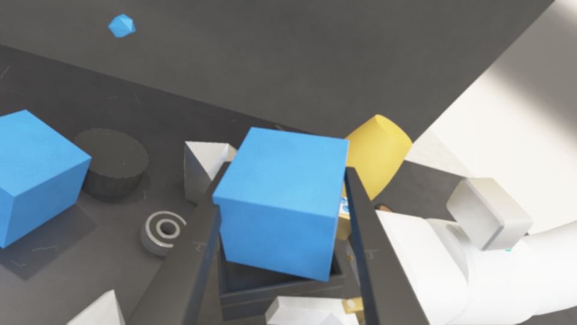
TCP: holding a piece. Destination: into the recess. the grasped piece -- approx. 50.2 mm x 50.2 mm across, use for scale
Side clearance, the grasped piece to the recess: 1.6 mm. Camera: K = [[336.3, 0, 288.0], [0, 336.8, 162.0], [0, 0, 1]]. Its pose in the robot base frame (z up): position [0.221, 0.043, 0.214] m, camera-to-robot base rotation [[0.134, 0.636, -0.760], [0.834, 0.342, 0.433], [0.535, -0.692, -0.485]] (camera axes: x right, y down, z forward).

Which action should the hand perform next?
Tilt the piece's back end 3 degrees right, pivoting on its leading end. Turn it 25 degrees counterclockwise, as seen from its back end. Shift the piece 0.75 cm left and 0.20 cm toward the camera. Then slide it straight in.
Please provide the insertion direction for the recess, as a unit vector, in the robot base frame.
[0.00, 0.50, -0.87]
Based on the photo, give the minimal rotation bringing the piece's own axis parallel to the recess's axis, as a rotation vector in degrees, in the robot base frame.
[-3, 0, 0]
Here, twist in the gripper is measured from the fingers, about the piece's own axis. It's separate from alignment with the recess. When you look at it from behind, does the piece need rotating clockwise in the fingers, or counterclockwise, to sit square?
counterclockwise
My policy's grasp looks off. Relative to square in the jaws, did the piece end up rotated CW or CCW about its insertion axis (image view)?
CW
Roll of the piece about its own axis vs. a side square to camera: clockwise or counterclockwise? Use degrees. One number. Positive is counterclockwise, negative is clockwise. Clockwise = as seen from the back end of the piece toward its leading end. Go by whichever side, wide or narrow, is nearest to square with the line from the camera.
-14
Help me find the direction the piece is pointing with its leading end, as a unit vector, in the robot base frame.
[-0.01, 0.55, -0.84]
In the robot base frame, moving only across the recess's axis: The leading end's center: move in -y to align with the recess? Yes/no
Yes
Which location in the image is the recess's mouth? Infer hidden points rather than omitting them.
(273, 235)
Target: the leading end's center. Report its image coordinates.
(288, 230)
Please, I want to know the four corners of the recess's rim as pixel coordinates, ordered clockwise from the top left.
(220, 204), (309, 194), (336, 271), (226, 288)
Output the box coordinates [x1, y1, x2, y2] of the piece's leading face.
[226, 190, 340, 282]
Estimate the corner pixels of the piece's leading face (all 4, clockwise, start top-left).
(257, 190), (340, 204), (327, 282), (226, 260)
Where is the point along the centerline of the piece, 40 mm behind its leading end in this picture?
(287, 175)
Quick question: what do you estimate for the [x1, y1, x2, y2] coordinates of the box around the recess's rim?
[220, 194, 336, 288]
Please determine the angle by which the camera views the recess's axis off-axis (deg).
38 degrees
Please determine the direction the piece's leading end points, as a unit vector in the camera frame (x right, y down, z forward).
[0.01, 0.76, 0.65]
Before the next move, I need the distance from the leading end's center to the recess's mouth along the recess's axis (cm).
0.20 cm
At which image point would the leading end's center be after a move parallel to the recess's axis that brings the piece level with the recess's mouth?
(287, 232)
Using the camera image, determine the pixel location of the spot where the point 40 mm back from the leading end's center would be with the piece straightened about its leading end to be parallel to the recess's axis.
(292, 174)
